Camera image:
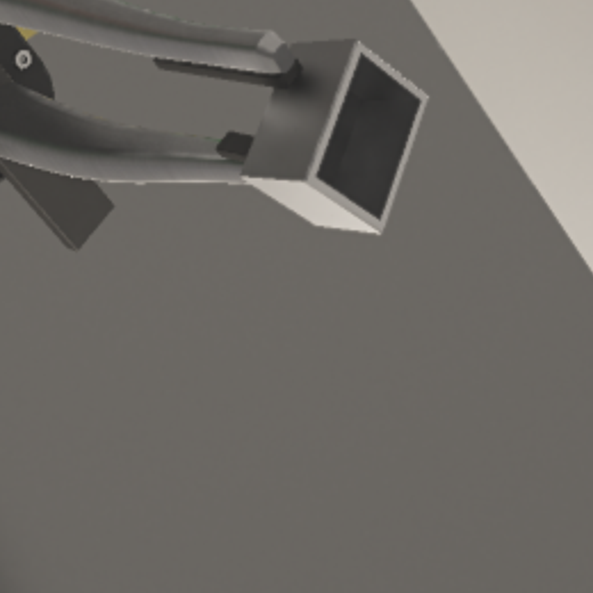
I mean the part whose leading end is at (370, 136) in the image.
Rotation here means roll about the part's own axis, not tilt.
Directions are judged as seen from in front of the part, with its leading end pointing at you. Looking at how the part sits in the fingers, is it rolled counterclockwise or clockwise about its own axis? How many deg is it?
17 degrees counterclockwise
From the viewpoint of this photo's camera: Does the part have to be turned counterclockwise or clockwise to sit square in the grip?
clockwise
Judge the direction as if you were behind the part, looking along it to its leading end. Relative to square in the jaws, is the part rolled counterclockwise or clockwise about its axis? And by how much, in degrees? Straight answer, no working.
17 degrees clockwise
